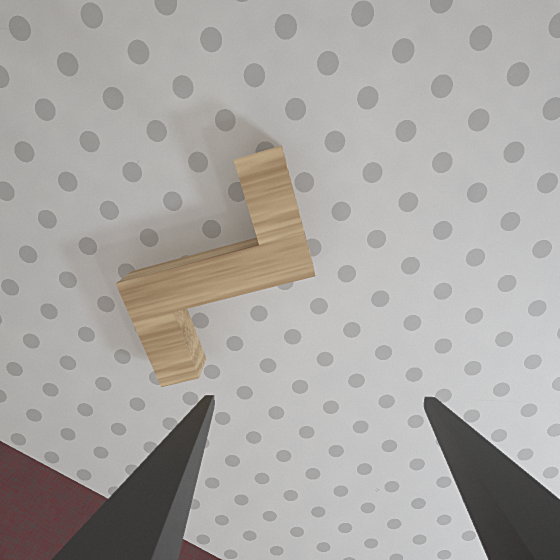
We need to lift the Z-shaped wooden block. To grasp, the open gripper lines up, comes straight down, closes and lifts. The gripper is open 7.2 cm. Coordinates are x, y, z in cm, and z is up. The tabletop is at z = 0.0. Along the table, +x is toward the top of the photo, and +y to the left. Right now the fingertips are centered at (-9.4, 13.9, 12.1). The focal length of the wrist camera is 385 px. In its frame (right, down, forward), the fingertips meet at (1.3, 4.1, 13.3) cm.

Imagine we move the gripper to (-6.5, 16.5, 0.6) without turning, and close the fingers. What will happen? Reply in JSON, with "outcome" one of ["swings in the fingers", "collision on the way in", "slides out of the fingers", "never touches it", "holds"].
{"outcome": "holds"}

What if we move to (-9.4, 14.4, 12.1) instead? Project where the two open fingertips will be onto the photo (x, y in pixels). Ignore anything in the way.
(198, 399) and (406, 400)

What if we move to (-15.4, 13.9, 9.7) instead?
(231, 476) and (390, 479)

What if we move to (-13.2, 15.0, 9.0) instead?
(206, 427) and (365, 428)

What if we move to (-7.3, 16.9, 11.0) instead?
(133, 328) and (335, 329)
